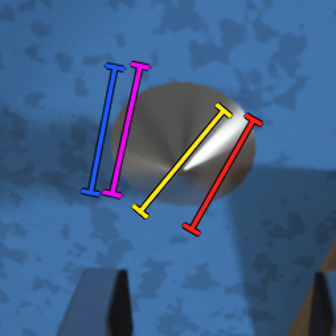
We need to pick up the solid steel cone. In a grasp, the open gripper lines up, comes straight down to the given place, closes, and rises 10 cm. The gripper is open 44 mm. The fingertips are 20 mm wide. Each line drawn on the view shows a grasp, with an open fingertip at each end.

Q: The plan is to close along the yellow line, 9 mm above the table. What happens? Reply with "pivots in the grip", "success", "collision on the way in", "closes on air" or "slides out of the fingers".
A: slides out of the fingers
